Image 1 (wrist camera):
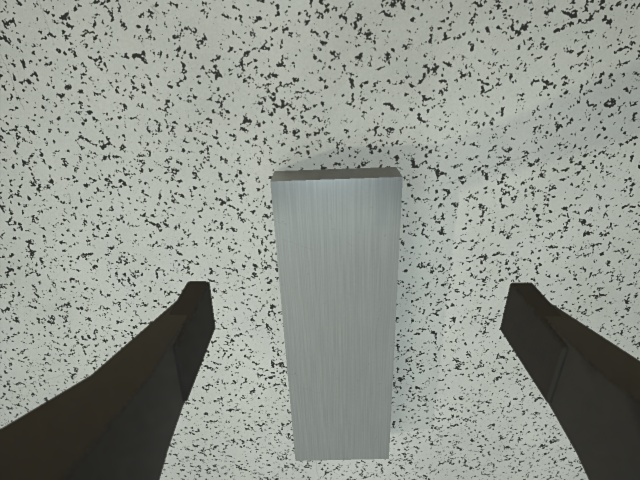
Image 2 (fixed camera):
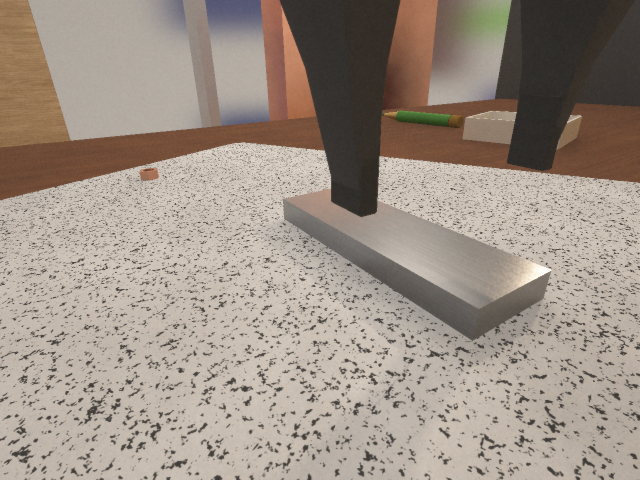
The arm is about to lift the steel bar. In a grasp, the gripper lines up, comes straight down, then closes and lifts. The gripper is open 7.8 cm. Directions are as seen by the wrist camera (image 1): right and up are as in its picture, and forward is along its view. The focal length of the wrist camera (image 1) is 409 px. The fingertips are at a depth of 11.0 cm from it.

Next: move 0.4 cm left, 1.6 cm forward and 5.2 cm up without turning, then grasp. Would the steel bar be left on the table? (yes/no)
yes
